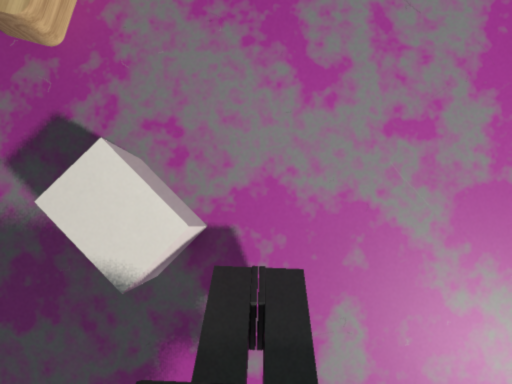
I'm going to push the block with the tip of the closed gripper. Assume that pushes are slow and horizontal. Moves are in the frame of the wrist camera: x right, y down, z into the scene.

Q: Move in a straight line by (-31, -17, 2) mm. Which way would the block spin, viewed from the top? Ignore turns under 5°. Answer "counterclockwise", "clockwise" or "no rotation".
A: no rotation

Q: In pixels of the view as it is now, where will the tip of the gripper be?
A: (165, 235)

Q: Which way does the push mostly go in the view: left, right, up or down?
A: left

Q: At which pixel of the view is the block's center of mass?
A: (132, 215)

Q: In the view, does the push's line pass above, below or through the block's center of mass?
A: Through it

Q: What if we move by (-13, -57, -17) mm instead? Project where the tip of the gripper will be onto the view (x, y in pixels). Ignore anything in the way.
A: (213, 101)
